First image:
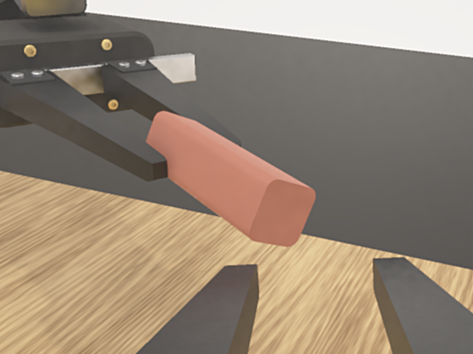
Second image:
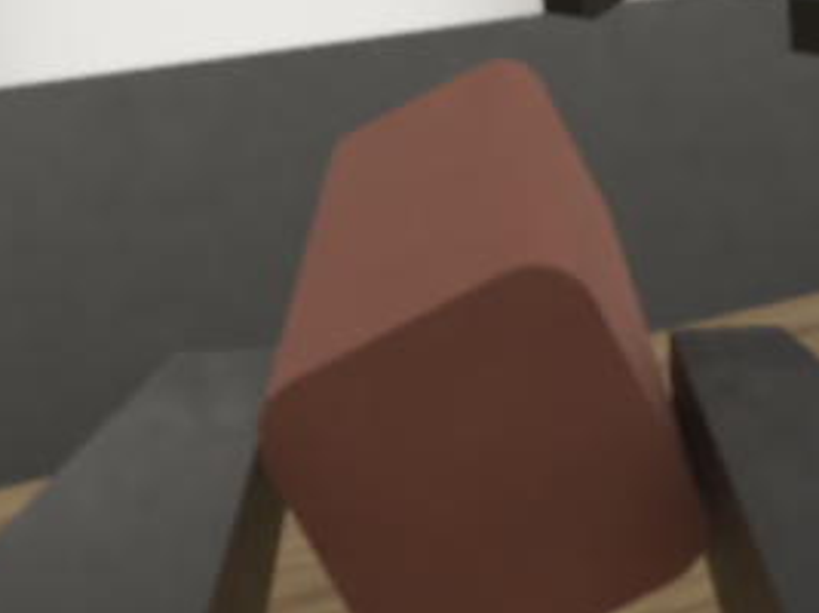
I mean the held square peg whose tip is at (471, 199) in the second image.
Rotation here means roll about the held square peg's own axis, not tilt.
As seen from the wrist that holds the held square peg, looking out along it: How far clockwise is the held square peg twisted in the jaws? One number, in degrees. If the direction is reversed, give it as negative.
-25
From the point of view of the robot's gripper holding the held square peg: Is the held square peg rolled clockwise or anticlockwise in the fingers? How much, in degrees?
Anticlockwise, 25°
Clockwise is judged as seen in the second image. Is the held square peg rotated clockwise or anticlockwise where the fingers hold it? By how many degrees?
Anticlockwise, 25°
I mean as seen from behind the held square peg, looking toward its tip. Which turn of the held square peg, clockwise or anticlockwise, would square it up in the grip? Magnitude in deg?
Clockwise, 25°
